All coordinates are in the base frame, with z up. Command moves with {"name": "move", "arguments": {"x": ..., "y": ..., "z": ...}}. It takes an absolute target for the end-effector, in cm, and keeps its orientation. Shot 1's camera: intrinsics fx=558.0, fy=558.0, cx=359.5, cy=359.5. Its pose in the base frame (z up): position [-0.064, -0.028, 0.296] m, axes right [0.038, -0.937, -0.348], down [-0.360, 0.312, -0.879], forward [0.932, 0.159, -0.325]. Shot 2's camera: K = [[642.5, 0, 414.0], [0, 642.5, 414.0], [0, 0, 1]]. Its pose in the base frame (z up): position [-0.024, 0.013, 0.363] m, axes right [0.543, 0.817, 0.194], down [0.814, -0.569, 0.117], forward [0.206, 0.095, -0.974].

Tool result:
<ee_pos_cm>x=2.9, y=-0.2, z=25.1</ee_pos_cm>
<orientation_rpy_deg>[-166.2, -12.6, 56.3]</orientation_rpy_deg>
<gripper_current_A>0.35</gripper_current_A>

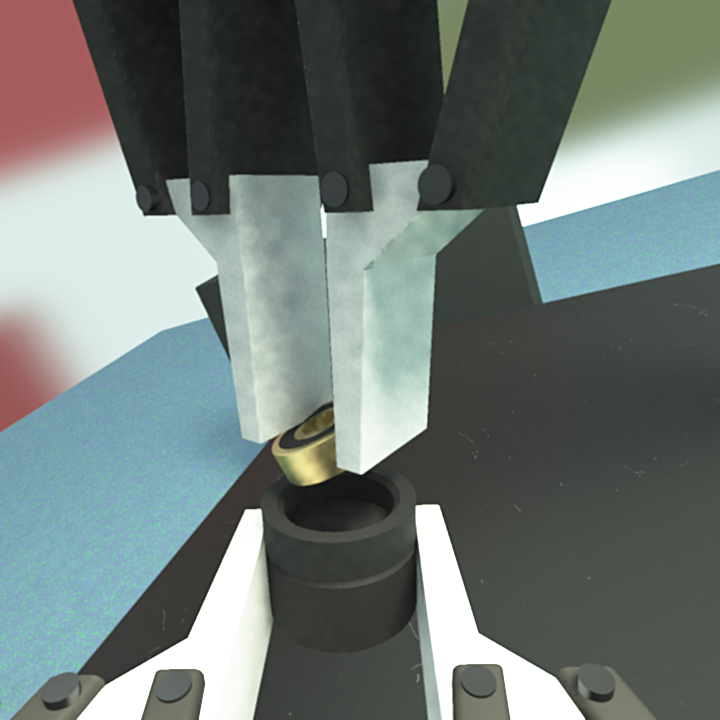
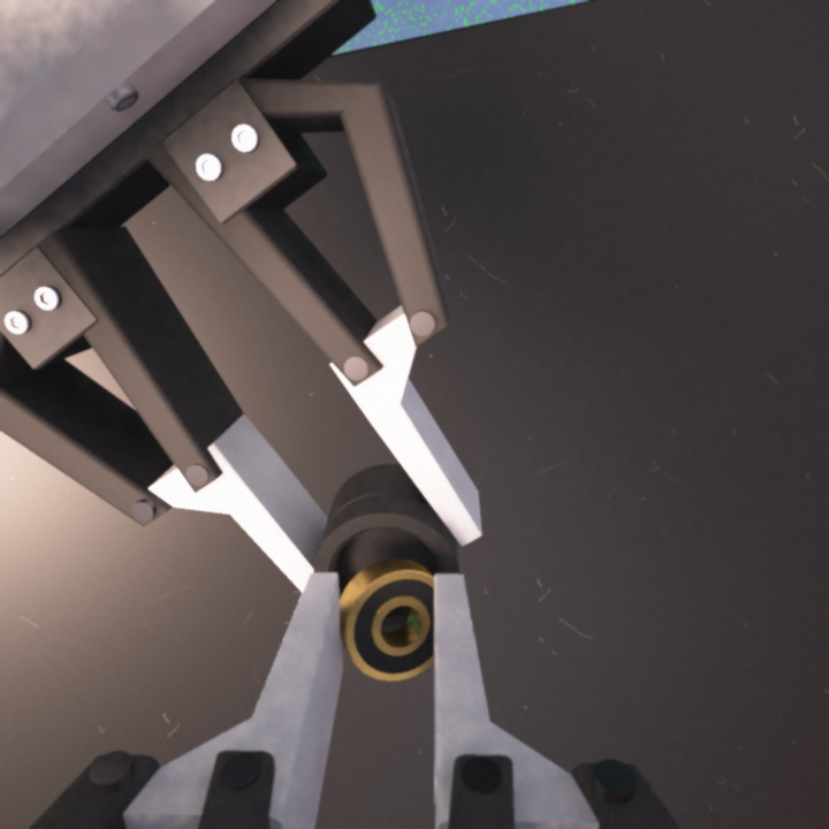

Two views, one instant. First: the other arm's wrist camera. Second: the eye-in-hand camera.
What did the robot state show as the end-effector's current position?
x=2.9, y=-0.2, z=25.1

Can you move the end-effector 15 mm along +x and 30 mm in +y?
{"name": "move", "arguments": {"x": 4.4, "y": 2.8, "z": 25.1}}

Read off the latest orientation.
[-166.2, -12.6, 56.3]
